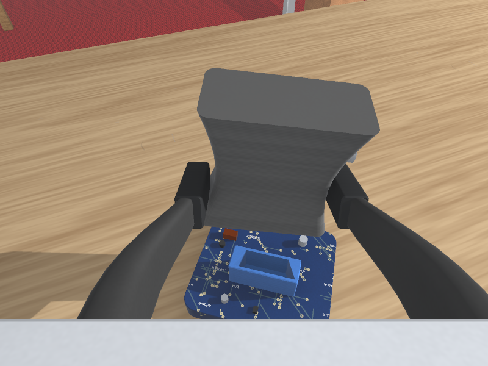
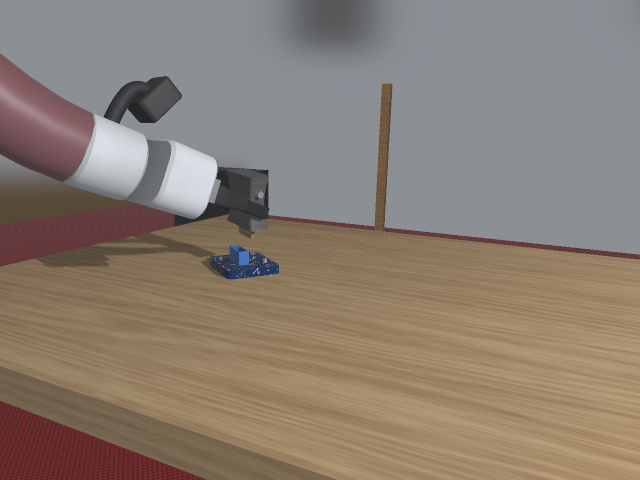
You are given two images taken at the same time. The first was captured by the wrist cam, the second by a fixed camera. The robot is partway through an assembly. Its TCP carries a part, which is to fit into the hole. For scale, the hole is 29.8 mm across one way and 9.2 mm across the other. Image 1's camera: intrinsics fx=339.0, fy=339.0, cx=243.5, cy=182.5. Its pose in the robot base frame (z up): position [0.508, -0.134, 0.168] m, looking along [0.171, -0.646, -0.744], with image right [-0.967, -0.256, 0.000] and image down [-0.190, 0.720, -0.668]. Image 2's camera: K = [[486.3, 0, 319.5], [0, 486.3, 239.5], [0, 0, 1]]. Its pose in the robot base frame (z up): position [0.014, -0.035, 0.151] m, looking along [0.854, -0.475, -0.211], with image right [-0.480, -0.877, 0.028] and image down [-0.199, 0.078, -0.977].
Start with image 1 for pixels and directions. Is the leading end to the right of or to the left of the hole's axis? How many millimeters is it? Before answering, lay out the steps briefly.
Leading end at (259, 223), hole at (265, 263)
Gap along the axis ≈ 12.7 mm
Pushed straight in, it lands at (258, 238)
Its miss has a component of 8.7 px to the left
Scale that way ≈ 2.08 px/mm
Offset = 8.7 / 2.08 = 4.2 mm
Final answer: left, 4.2 mm
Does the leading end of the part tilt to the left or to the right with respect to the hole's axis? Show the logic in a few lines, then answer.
Leading end at (259, 223)
50 mm back along its center line: (276, 149)
If it were straight, that would be at (263, 143)
The difference has a component of 13.3 px to the right
At about 2.82 px/mm, that's 13.3 / 2.82 = 4.7 mm
Its upper end leans asin(4.7 / 50) = 5° that way, so its leading end points to the left
Final answer: left
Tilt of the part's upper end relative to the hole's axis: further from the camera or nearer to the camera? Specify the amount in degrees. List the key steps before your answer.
Leading end at (259, 223)
50 mm back along its center line: (276, 149)
If it were straight, that would be at (263, 143)
The difference has a component of 5.0 px nearer to the camera
At about 1.89 px/mm, that's 5.0 / 1.89 = 2.6 mm
Its upper end leans asin(2.6 / 50) = 3° that way, so its leading end points further from the camera
Final answer: nearer, 3 degrees
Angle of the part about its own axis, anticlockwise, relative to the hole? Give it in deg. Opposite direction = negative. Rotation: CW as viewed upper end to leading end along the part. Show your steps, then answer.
Across its leading end, its midline runs from (234, 221) to (283, 226)
Matched to the hole, that would run from (235, 217) to (283, 230)
So it's rolled about 12° anticlockwise
Final answer: 12
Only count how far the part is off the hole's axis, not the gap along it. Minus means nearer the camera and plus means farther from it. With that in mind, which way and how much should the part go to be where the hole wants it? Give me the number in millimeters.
-13.2 mm
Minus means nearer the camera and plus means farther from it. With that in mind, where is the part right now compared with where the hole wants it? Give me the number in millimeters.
+13.2 mm
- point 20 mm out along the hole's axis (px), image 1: (267, 240)
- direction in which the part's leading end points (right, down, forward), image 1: [-0.09, 0.62, 0.78]
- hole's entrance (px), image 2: (239, 248)
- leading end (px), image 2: (247, 235)
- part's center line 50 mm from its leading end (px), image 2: (247, 192)
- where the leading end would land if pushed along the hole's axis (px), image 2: (247, 246)
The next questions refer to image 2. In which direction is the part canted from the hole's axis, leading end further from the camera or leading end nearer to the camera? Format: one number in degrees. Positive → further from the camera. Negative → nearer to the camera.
6
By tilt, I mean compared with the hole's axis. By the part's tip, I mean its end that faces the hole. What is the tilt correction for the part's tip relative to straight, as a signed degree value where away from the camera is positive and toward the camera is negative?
-6°
